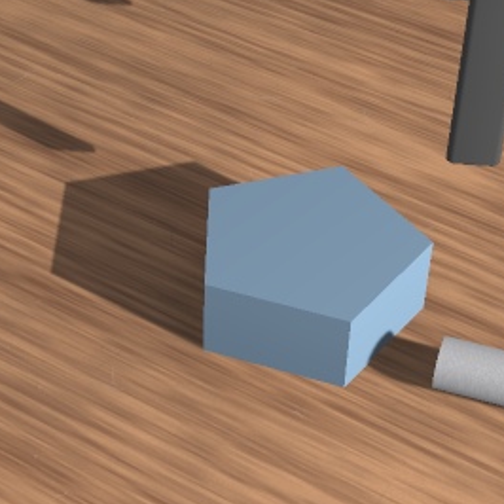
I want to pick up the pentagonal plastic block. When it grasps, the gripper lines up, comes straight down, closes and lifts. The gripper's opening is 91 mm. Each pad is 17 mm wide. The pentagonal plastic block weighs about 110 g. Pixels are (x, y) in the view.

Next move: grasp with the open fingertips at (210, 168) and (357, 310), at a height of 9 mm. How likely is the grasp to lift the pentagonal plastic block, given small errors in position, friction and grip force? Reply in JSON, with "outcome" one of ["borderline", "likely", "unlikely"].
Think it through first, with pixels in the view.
Way in: a finger hits the pentagonal plastic block at (349, 276).
Answer: {"outcome": "unlikely"}
